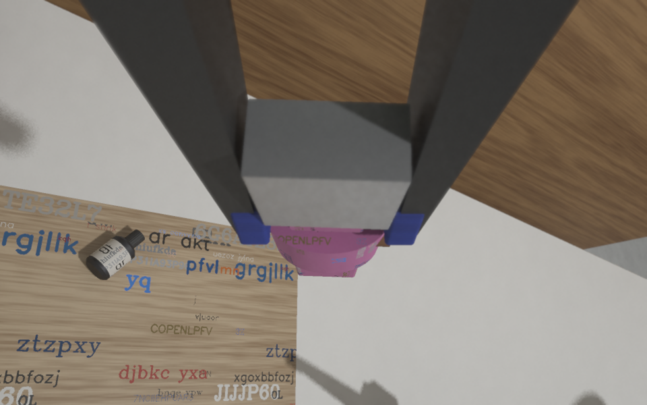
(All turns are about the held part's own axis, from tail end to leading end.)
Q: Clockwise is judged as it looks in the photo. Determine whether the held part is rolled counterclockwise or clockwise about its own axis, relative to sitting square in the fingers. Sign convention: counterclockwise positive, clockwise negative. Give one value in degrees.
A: -2
